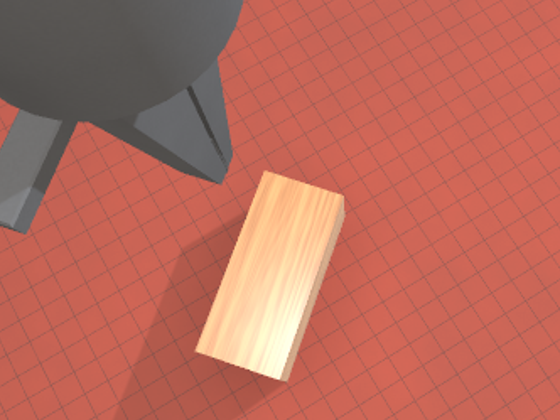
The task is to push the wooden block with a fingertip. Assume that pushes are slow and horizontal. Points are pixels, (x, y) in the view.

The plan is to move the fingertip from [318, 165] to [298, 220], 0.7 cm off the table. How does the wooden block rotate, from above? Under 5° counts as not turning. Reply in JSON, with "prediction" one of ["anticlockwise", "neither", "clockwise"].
{"prediction": "neither"}

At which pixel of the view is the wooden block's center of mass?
[276, 278]

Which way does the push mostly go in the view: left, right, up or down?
down
